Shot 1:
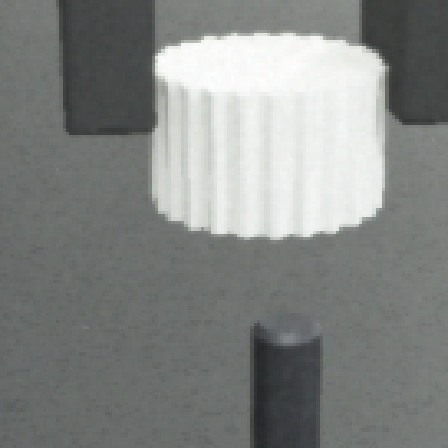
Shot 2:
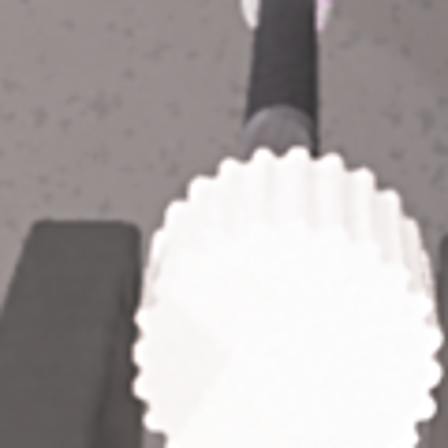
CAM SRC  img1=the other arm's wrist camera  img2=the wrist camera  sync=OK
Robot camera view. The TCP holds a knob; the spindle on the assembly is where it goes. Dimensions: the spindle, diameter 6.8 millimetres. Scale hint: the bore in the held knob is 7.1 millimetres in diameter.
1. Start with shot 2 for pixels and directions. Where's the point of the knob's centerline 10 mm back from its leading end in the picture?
(286, 340)
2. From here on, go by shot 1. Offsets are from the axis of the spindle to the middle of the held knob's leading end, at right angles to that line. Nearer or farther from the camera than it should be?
farther
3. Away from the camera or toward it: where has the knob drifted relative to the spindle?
Away from it
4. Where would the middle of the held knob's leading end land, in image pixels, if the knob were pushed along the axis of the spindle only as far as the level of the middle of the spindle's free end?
(267, 293)
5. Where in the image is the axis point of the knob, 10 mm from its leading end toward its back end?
(268, 98)
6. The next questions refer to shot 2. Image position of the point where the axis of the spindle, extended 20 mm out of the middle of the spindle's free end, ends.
(275, 246)
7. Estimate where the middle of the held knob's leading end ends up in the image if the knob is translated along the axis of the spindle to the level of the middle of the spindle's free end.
(290, 228)
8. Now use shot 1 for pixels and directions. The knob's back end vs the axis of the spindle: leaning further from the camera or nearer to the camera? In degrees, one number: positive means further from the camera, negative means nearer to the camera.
0
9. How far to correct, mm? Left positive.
-1.9 mm
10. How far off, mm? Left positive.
1.9 mm
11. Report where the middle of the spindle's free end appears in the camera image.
(286, 322)
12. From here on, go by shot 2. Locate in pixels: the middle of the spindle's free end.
(280, 147)
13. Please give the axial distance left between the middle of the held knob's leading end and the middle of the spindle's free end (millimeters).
10.1 mm
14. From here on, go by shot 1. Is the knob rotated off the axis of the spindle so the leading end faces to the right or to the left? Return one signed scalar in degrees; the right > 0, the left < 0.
0
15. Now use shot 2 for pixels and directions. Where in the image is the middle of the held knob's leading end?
(288, 280)
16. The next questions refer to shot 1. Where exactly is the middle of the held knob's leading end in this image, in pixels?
(267, 198)
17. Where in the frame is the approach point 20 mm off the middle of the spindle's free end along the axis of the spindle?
(288, 121)
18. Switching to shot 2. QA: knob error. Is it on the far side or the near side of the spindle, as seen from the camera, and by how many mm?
Far side, 7.4 mm
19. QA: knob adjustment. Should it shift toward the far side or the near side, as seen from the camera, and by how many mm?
Near side, 7.4 mm
